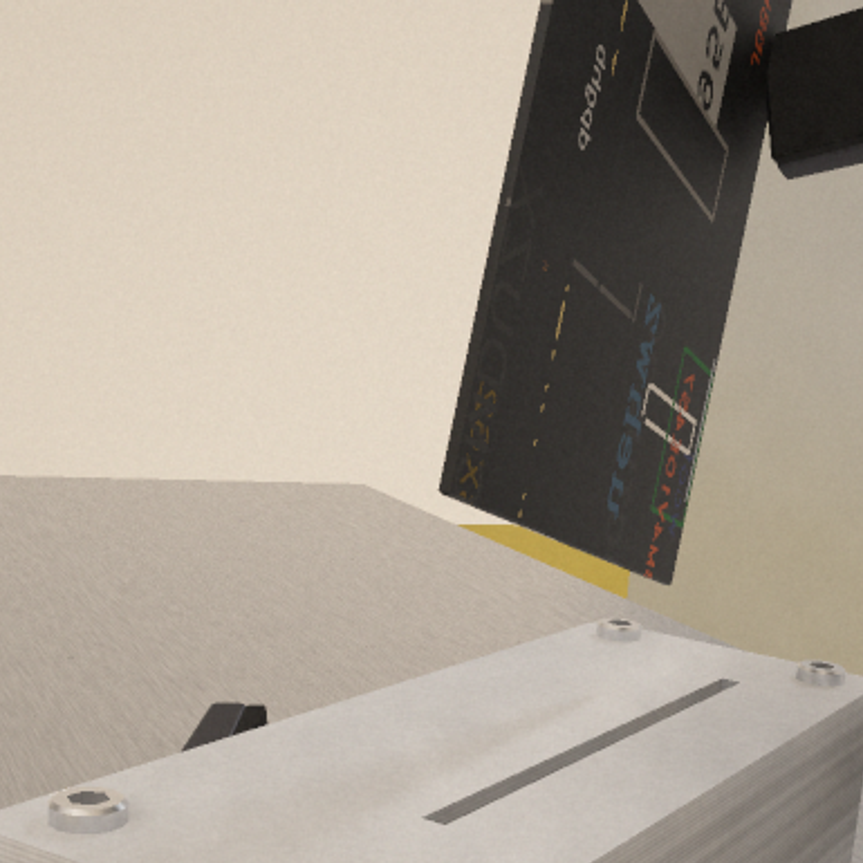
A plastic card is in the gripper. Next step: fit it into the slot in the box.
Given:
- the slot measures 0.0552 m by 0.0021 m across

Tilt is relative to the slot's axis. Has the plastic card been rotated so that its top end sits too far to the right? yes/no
yes
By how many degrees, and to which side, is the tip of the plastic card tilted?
6° to the left
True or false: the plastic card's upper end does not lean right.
false
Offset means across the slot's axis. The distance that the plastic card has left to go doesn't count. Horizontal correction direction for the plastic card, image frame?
right
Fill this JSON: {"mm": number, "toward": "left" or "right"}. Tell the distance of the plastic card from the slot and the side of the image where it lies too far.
{"mm": 4.4, "toward": "left"}
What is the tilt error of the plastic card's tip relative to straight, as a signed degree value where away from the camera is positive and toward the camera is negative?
-14°
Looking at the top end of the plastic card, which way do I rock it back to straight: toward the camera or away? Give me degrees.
Toward the camera, 14°
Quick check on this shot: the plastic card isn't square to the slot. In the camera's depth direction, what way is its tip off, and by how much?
Toward the camera, 14°
